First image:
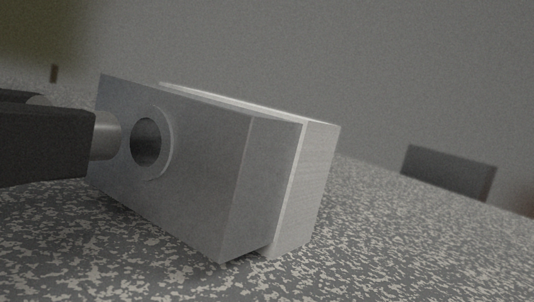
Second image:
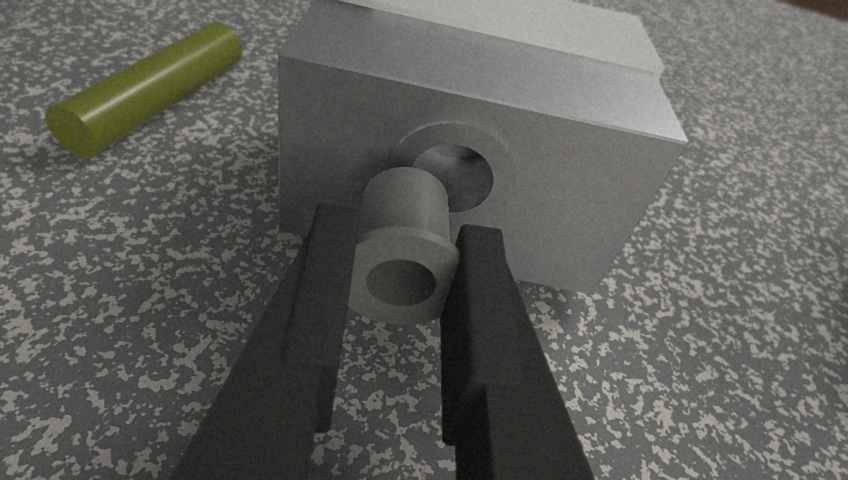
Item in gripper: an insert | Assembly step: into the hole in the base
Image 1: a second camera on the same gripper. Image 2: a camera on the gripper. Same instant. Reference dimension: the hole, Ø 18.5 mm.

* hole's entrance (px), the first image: [144, 142]
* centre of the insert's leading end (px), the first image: [105, 136]
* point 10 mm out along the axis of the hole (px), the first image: [120, 141]
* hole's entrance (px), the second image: [451, 180]
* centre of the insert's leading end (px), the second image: [405, 201]
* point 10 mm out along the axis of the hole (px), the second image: [448, 208]
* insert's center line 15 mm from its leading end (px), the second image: [402, 253]
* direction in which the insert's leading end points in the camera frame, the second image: [0.01, -0.69, 0.72]
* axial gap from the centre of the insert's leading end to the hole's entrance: 10 mm
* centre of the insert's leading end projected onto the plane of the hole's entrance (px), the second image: [411, 173]
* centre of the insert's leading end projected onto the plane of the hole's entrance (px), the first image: [130, 137]
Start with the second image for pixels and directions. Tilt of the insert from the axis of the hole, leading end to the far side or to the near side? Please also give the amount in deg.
1° to the near side
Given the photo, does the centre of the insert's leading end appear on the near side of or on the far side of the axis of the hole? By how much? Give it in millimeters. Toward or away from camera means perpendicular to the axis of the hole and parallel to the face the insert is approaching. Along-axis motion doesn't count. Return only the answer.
0 mm
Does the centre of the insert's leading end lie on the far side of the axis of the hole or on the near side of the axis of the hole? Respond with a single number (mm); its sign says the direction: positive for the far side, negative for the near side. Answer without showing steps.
0
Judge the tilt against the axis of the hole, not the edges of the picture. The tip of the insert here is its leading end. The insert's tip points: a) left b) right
a
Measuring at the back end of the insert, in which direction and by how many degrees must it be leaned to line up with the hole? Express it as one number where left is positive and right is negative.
+5°
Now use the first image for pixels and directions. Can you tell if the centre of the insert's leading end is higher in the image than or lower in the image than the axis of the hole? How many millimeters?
2 mm higher
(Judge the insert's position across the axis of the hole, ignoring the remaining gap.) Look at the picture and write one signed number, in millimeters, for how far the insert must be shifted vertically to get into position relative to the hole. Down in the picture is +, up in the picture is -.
+2 mm
